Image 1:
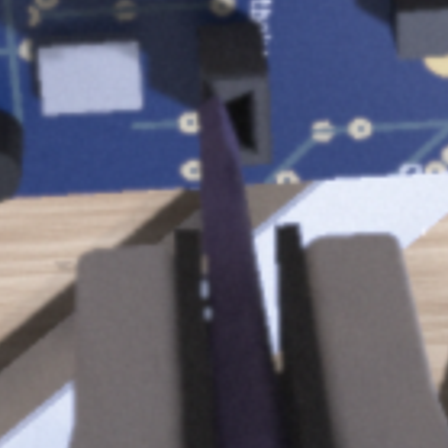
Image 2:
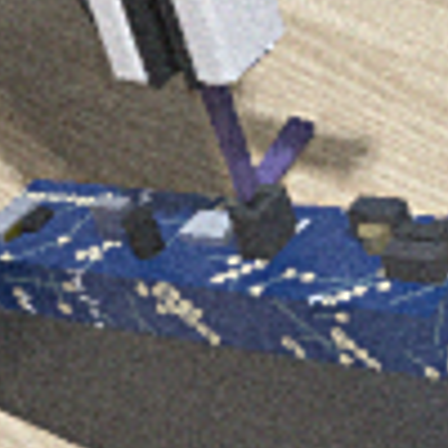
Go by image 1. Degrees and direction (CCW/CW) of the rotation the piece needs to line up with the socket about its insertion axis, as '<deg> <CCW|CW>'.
15 CW
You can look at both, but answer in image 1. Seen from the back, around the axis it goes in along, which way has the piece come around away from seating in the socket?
Counterclockwise
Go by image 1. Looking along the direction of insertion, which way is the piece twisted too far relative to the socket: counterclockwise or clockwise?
counterclockwise
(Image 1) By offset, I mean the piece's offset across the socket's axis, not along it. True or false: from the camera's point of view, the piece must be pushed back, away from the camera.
True
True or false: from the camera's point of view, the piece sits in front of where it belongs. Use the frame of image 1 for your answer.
True
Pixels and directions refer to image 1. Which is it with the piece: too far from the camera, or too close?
Too close to the camera, 0.7 mm.
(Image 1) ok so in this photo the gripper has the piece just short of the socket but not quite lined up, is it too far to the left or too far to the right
too far to the left
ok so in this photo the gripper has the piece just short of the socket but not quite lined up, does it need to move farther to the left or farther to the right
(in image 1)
farther to the right
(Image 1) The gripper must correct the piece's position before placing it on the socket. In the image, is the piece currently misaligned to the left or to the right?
To the left
